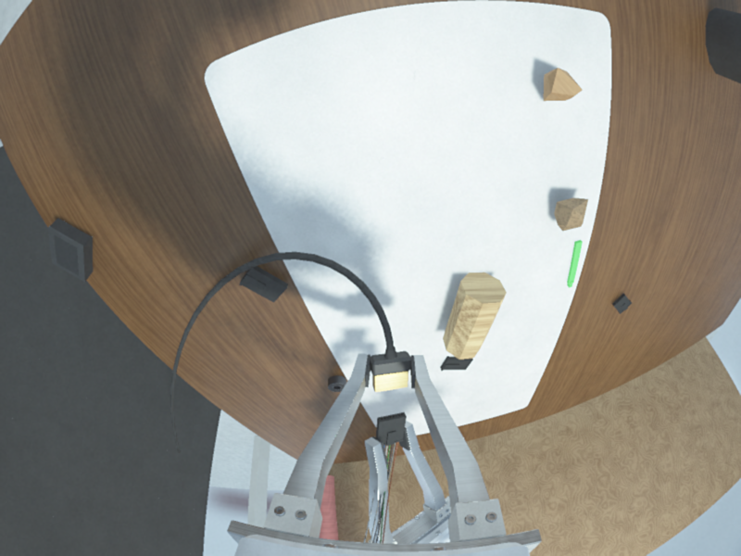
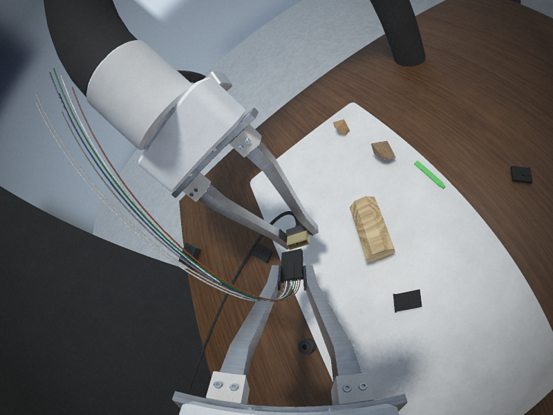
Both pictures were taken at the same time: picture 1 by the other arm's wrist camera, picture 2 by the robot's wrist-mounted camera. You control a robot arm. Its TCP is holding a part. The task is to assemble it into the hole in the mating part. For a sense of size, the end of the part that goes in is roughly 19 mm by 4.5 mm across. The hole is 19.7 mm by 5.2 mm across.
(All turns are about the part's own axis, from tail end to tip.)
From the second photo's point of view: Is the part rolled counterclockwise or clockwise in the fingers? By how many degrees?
21° counterclockwise
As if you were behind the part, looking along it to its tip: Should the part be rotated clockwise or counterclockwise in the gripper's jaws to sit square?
Clockwise
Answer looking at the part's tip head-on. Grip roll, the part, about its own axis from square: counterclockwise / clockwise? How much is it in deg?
21° clockwise
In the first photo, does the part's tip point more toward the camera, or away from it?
Toward
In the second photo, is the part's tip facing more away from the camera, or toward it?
Away
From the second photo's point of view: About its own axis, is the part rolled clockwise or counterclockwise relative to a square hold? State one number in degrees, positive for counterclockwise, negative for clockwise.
21
